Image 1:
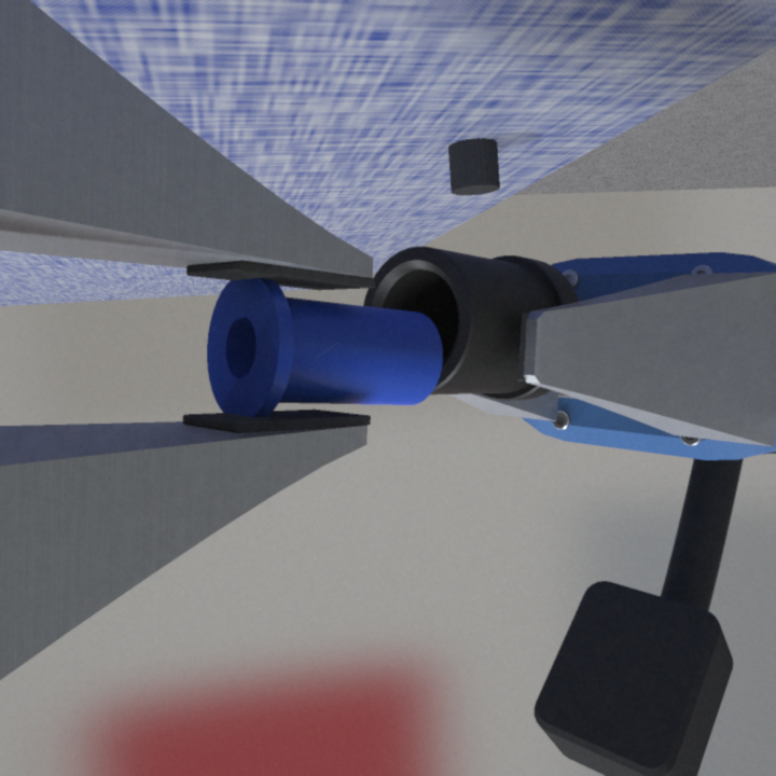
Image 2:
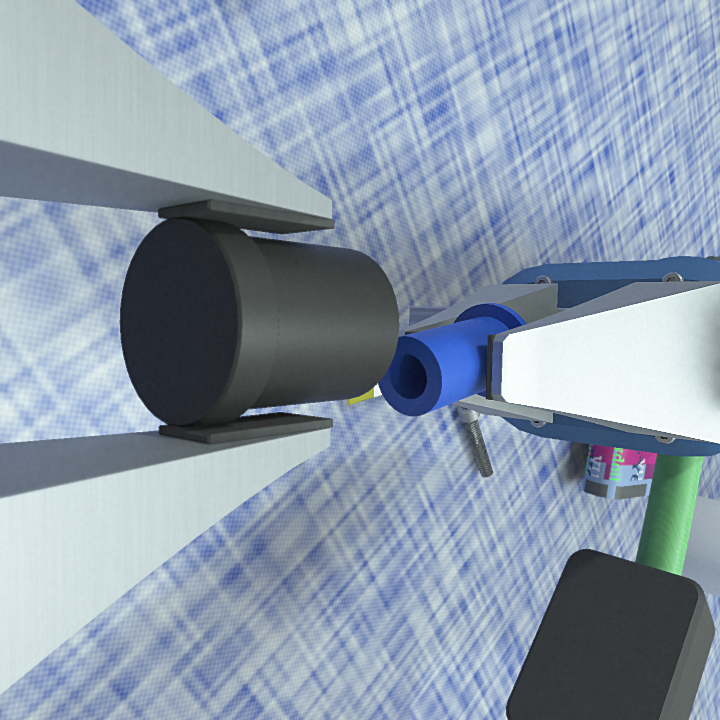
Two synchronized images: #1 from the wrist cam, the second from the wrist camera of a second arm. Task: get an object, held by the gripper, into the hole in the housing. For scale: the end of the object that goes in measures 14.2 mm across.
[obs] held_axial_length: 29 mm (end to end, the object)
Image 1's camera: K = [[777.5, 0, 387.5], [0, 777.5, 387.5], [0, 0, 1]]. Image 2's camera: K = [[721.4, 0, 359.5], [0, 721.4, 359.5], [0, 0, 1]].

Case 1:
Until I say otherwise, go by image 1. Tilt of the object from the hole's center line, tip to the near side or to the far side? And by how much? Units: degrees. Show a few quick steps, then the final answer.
If it were straight, the object would be seen about 41° from end-on
It's seen about 49° from end-on
Its tail end leans 49 - 41 = 8° to the far side, so its tip points to the near side
Answer: 8 degrees to the near side
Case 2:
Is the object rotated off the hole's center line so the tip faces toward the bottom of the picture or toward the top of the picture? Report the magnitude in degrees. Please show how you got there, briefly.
Tip at [410, 358]
20 mm back along its center line: [299, 351]
If it were straight, that would be at [311, 355]
The difference has a component of 3.7 px toward the top of the picture
At about 7.46 px/mm, that's 3.7 / 7.46 = 0.5 mm
Its tail end leans asin(0.5 / 20) = 1° that way, so its tip points toward the bottom of the picture
Answer: 1 degree down
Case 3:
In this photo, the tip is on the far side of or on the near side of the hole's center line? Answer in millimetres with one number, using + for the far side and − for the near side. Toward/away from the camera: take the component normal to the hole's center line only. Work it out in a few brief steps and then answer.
Image 1: tip at [410, 358], hole at [412, 320]
Image 2: tip at [407, 376], hole at [342, 324]
Let g be the gap along the axis, d the offset away from image 1's camera, and s the offset downward in image 1
s ≈ 6.0 mm
In image 1 it looks -0.2 mm out along the axis: 0.66 g + 0.75 d - 0.03 s = -0.2
In image 2 it looks 8.9 mm across the axis (down is positive): -1.0 d - 0.01 s = 8.9
Solving: g = 10.2 mm, d = -9.0 mm
Answer: -9.0
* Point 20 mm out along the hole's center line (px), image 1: [324, 313]
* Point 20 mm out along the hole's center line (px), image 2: [415, 325]
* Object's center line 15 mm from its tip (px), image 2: [455, 361]
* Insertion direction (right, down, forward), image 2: [-0.67, 0.03, -0.74]
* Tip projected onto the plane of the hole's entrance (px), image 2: [369, 379]
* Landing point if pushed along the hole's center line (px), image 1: [452, 359]
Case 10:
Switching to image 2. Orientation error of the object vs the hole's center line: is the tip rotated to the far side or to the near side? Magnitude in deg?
1 degree to the near side
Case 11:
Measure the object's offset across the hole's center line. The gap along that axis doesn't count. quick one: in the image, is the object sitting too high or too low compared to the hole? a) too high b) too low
b
